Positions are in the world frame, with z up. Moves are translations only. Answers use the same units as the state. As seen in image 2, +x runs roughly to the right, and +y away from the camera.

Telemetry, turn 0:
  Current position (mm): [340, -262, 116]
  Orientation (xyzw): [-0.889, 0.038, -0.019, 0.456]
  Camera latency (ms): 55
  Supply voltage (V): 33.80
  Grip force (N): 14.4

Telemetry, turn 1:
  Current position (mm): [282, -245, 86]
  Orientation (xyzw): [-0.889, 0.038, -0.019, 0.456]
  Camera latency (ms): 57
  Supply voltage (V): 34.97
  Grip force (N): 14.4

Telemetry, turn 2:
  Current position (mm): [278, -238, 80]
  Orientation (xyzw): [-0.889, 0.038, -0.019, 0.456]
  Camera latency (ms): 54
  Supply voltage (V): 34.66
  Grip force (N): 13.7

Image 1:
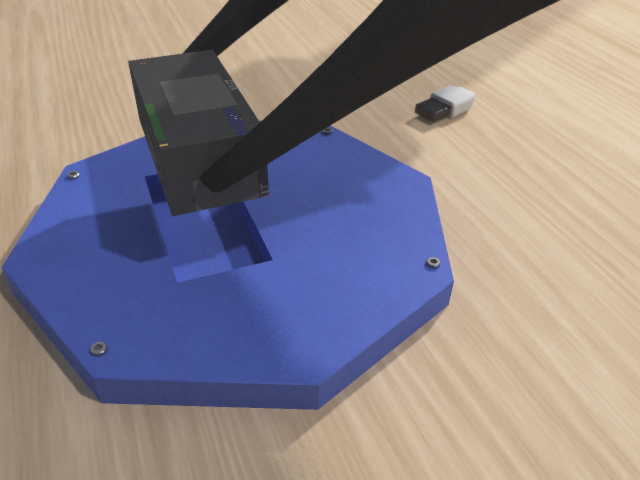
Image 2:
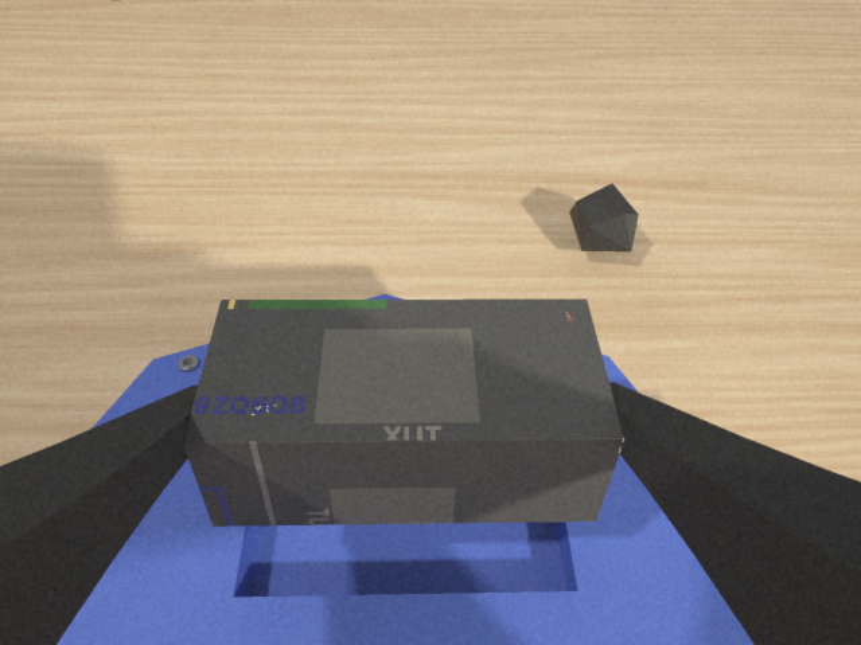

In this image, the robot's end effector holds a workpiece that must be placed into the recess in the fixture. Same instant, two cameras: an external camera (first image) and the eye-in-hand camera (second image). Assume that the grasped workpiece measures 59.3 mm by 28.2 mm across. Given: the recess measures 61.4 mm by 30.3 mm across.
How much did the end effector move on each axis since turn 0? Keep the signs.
[-62, 24, -36]
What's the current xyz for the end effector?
[278, -238, 80]
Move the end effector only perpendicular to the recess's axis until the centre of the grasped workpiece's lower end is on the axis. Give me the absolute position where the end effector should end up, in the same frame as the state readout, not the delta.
[278, -237, 80]
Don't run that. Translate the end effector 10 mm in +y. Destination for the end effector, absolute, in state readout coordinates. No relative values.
[278, -228, 80]
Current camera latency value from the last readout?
54 ms
